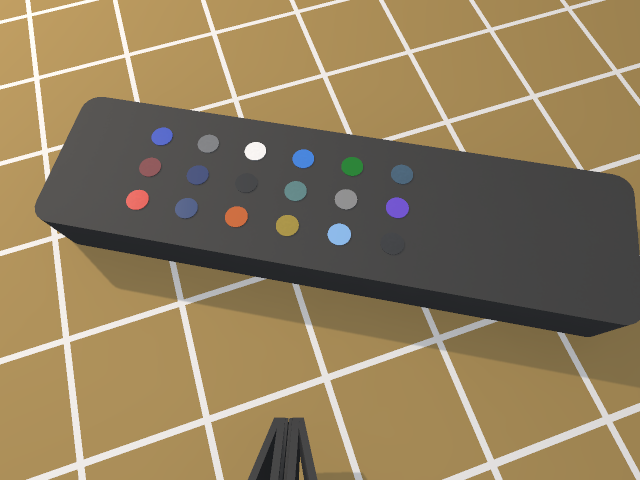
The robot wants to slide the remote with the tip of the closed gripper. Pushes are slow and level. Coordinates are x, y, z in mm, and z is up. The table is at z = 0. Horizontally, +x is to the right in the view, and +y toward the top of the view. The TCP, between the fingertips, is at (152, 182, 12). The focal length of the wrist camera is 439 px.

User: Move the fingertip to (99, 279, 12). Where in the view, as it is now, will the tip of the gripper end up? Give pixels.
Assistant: (146, 134)

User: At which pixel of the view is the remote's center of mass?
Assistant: (332, 211)

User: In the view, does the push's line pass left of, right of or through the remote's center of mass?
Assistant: Left of it

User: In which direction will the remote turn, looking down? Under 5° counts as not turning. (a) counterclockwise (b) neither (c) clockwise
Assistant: c
